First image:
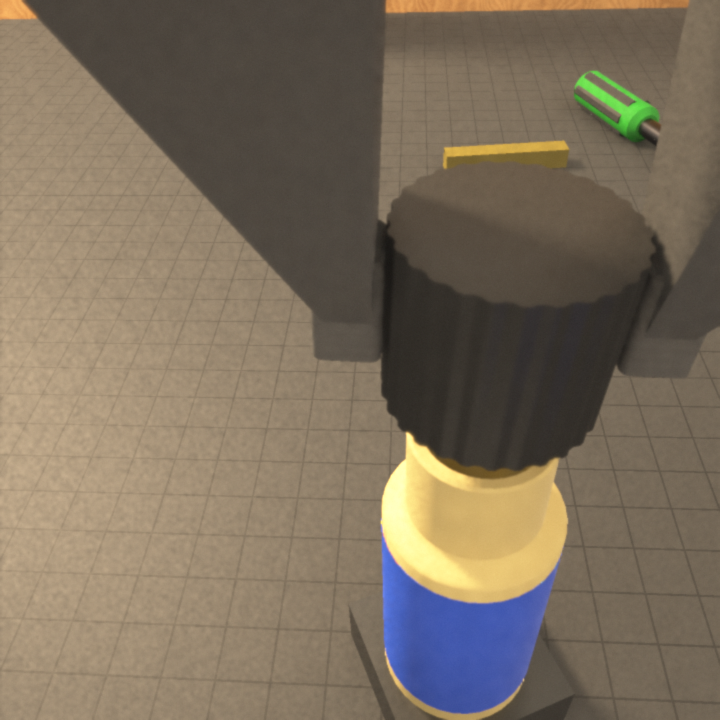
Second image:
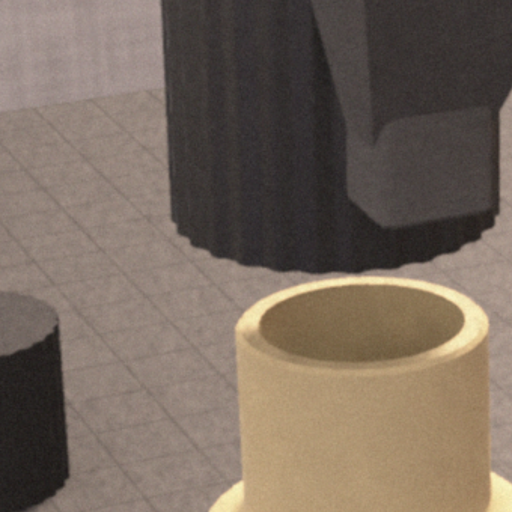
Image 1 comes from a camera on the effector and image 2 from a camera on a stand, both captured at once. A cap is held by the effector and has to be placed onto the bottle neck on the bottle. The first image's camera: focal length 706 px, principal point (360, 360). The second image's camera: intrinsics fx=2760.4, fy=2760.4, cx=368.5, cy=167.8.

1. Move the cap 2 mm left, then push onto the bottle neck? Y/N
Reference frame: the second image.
No. That move goes the wrong way. Swing the cap's rear end 2 deg away from the camera, pivoting on its lower end. Shift the cap 2 mm right. Then guide it straight on.

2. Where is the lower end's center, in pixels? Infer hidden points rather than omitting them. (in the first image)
(488, 385)

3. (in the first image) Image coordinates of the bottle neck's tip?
(483, 428)

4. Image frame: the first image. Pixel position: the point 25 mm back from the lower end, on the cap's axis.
(517, 229)

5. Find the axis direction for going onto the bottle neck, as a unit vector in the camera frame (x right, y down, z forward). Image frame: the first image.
[0.03, 0.73, 0.68]

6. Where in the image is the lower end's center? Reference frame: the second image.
(335, 209)

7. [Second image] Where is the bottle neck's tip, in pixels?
(361, 321)

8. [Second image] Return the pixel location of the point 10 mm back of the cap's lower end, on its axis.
(333, 104)

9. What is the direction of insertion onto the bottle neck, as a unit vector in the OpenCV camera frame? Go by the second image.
[0.03, 0.94, 0.33]

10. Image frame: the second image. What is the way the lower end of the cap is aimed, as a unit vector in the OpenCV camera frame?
[0.02, 0.93, 0.36]

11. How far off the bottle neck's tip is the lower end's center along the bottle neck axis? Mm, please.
11 mm

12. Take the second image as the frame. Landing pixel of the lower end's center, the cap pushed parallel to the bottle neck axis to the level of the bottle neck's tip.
(339, 323)

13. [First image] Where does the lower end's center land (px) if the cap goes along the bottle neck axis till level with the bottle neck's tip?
(481, 438)
